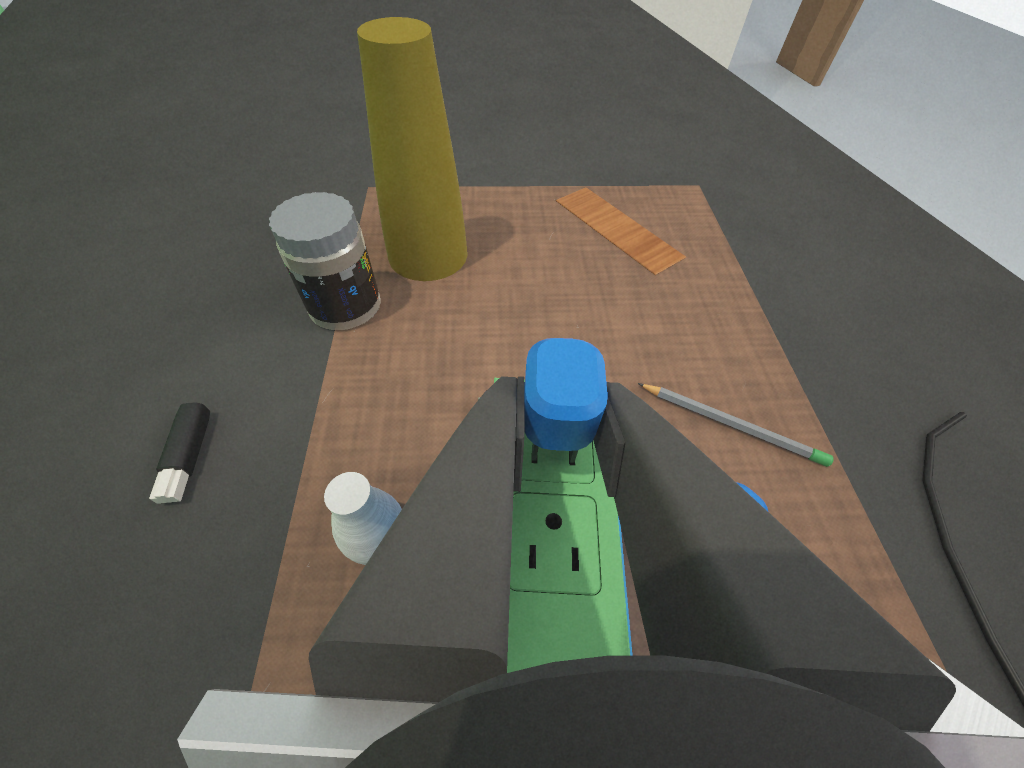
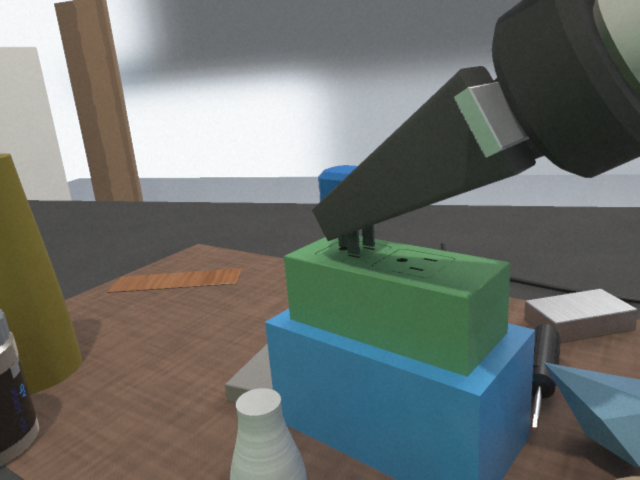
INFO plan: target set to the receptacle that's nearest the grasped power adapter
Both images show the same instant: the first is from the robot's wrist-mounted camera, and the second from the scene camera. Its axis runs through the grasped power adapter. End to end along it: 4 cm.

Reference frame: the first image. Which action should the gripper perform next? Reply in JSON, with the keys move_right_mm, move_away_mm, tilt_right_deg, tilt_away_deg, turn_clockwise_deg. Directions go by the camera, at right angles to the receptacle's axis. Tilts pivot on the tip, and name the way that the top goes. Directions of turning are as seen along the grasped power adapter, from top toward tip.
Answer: {"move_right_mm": 0.2, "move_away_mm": 0.1, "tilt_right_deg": 0, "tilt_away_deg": 0, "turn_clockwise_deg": 0}
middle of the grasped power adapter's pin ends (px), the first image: (552, 440)
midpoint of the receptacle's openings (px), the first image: (553, 441)
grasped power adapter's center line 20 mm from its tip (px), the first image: (559, 408)
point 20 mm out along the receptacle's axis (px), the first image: (559, 411)
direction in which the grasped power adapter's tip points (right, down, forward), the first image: [-0.03, 0.58, 0.81]
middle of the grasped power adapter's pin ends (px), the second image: (352, 248)
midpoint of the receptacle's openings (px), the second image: (353, 250)
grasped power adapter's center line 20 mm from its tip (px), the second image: (350, 209)
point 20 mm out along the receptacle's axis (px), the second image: (351, 211)
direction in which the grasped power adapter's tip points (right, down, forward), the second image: [0.08, 0.95, 0.31]
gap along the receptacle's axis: 1.4 mm
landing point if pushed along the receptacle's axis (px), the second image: (353, 250)
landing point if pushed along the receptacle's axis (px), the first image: (552, 441)
